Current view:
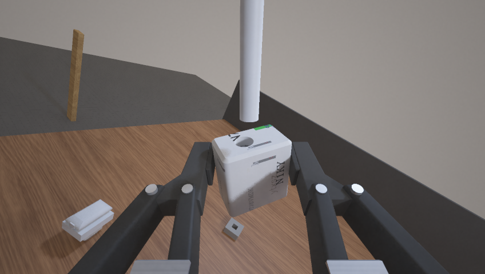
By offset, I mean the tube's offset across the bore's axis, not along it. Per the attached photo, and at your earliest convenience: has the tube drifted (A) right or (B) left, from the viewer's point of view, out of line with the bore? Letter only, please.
A
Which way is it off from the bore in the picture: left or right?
Right
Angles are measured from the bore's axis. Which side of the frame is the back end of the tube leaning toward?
Right
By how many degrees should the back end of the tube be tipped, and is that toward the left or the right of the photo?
3.6°, toward the left.
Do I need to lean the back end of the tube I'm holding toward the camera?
Yes.
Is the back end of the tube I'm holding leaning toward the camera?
No.
